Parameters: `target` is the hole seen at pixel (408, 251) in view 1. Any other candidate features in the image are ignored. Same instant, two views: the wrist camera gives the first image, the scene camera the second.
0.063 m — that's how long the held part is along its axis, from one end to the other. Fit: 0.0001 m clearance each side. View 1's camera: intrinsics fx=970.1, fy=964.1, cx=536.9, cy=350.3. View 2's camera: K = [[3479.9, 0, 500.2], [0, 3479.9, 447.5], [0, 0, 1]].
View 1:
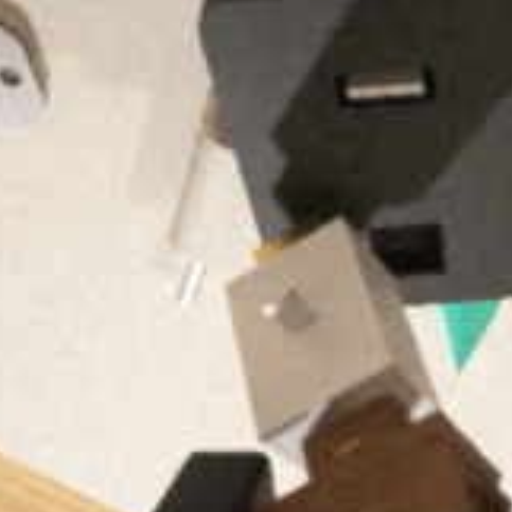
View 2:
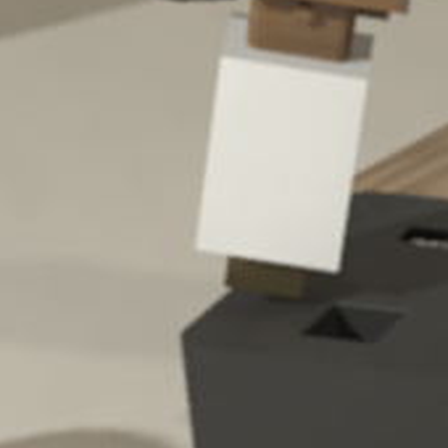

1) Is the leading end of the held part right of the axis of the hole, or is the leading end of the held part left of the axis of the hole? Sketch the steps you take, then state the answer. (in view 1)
Leading end at (302, 252), hole at (408, 251)
Gap along the axis ≈ 3.1 mm
Pushed straight in, it lands at (303, 238)
Its miss has a component of 105.4 px left
Scale that way ≈ 6.84 px/mm
Offset = 105.4 / 6.84 = 15.4 mm
Final answer: left
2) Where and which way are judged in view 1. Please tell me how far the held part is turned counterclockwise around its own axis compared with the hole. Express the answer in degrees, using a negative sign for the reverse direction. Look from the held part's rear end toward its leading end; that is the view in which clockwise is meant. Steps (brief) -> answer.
Across its leading end, its midline runs from (273, 269) to (331, 236)
Matched to the hole, that would run from (268, 261) to (336, 244)
So it's rolled about 22° counterclockwise
Final answer: 22
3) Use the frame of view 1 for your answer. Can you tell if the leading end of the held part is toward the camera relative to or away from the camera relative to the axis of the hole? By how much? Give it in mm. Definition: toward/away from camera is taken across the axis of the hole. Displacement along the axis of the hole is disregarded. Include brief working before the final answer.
View 1: leading end at (302, 252), hole at (408, 251)
View 2: leading end at (265, 275), hole at (354, 322)
Let g be the gap along the axis, d the offset away from view 1's camera, and s the offset to the right in view 1
s ≈ -15.4 mm
In view 1 it looks -0.2 mm out along the axis: 0.7 g + 0.72 d + 0.05 s = -0.2
In view 2 it looks 7.2 mm out along the axis: 0.92 g - 0.32 d - 0.24 s = 7.2
Solving: g = 3.1 mm, d = -2.2 mm
Final answer: 2.2 mm toward
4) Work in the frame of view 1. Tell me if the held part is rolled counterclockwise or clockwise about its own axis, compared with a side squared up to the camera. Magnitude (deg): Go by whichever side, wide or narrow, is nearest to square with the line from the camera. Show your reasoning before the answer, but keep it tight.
Across its leading end, its midline runs from (273, 269) to (331, 236)
Square to the camera, that would run from (269, 261) to (335, 244)
So it's rolled about 20° counterclockwise
Final answer: 20 deg counterclockwise
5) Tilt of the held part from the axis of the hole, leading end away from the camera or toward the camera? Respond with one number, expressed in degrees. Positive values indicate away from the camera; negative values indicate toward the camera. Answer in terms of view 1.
3
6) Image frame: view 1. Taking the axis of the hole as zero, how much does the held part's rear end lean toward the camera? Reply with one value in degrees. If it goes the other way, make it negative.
3
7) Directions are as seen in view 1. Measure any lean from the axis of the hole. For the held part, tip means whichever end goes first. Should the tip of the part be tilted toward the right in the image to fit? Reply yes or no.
yes
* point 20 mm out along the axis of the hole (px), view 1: (412, 352)
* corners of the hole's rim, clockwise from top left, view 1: (369, 229), (441, 223), (446, 273), (378, 278)
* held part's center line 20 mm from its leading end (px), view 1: (332, 350)
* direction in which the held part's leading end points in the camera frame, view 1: [-0.34, -0.71, 0.62]
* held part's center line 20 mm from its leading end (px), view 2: (285, 141)
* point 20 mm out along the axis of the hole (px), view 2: (340, 180)
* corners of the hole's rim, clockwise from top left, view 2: (300, 334), (335, 302), (407, 310), (373, 343)
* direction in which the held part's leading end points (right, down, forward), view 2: [-0.16, 0.85, 0.50]
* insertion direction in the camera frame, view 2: [0.07, 0.90, 0.44]
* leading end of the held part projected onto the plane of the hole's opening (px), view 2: (267, 297)
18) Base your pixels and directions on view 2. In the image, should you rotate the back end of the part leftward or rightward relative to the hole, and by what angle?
Leftward, 13°
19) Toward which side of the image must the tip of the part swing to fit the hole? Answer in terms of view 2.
Right
